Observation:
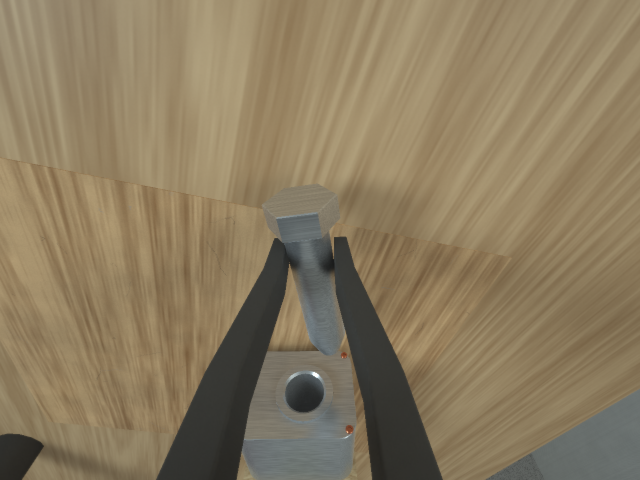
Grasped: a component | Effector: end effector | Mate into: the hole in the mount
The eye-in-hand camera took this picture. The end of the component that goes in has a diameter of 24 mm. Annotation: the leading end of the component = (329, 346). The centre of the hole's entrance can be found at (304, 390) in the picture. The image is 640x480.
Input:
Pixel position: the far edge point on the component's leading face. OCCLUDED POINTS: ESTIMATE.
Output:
(328, 337)

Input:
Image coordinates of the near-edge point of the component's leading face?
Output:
(330, 355)

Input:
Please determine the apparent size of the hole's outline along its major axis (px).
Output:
40 px

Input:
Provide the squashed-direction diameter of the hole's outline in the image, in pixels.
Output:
37 px

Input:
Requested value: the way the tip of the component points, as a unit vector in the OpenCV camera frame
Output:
[0.15, 0.82, 0.55]

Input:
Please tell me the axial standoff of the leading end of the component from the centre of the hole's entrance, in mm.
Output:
43.3 mm

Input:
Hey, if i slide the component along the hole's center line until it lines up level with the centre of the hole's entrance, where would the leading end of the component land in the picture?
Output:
(330, 381)

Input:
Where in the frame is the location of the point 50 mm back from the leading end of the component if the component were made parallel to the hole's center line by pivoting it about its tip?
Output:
(329, 293)

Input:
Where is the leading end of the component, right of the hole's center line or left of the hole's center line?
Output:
right

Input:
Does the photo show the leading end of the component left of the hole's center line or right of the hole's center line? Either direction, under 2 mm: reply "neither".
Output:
right

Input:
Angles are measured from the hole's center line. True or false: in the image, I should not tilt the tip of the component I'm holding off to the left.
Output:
False

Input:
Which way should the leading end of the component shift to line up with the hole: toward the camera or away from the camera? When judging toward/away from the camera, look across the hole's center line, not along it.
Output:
toward

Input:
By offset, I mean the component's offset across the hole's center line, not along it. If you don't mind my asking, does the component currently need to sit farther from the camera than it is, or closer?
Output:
closer

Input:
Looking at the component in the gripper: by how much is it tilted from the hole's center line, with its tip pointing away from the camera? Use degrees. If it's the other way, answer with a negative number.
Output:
-1

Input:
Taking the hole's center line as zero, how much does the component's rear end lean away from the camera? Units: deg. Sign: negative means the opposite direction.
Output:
+1
